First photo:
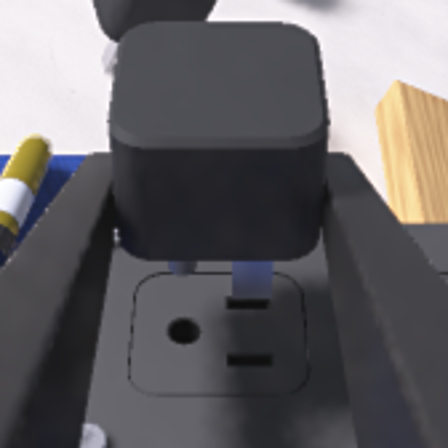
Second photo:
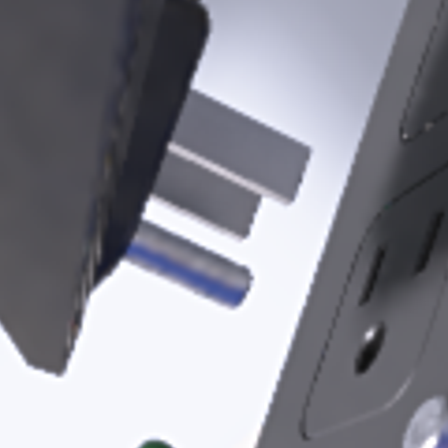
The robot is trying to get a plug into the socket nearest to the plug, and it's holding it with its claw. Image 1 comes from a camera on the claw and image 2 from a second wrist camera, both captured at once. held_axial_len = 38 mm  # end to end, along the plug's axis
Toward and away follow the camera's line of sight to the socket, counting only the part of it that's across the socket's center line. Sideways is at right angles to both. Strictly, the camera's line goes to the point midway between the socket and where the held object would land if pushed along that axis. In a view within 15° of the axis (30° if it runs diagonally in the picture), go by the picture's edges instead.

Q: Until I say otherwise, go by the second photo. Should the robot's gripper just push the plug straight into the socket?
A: Yes. It's lined up and straight, so push it straight in.
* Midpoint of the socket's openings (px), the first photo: (218, 330)
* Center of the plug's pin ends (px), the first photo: (218, 267)
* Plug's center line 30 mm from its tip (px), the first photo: (218, 121)
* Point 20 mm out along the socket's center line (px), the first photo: (218, 248)
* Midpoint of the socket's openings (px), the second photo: (386, 299)
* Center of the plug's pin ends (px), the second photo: (261, 241)
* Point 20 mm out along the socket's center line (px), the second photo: (223, 221)
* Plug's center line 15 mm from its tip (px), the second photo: (134, 180)
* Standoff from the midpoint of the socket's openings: 15.2 mm
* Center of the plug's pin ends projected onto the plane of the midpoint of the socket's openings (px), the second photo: (384, 300)
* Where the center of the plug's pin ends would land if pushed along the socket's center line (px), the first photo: (218, 329)
